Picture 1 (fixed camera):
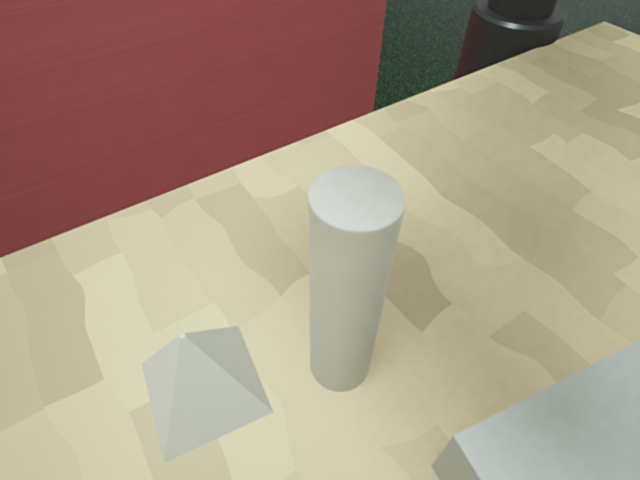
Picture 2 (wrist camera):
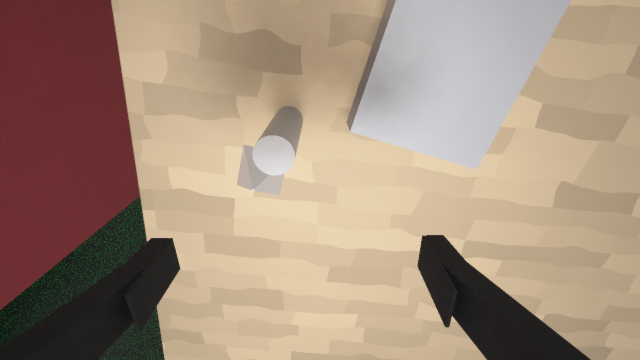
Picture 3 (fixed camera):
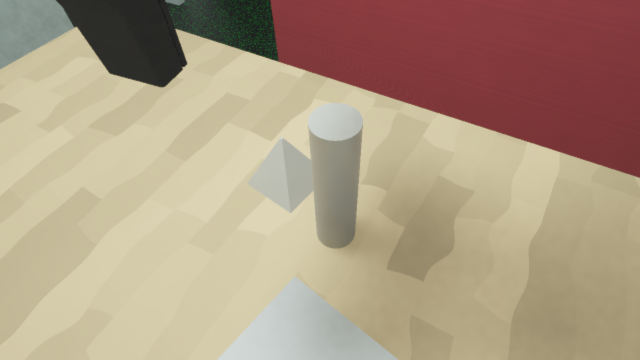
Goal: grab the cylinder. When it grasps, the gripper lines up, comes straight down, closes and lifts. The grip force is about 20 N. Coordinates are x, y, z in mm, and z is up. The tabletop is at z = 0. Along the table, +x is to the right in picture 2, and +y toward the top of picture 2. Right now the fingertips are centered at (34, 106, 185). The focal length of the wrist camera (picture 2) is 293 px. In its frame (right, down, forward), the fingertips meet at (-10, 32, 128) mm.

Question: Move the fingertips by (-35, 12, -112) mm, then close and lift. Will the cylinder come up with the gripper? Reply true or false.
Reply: true
